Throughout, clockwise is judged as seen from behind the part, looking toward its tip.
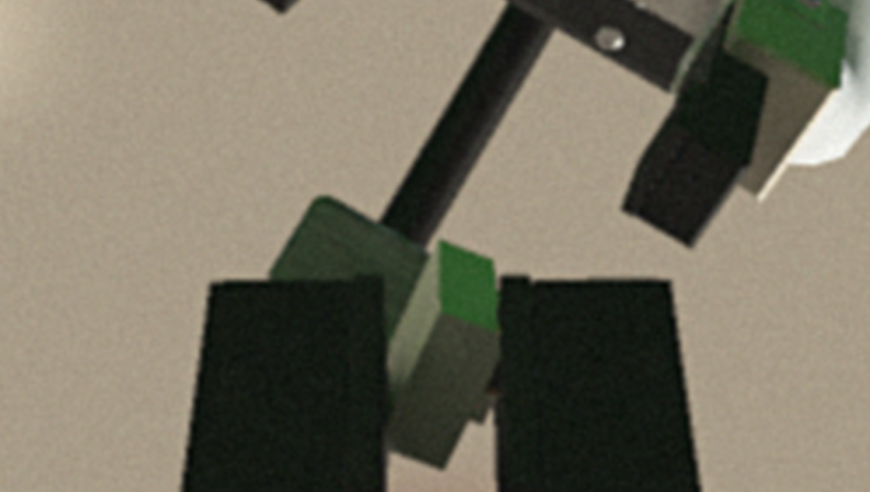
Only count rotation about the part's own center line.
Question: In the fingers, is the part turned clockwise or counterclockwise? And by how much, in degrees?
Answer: 23° clockwise
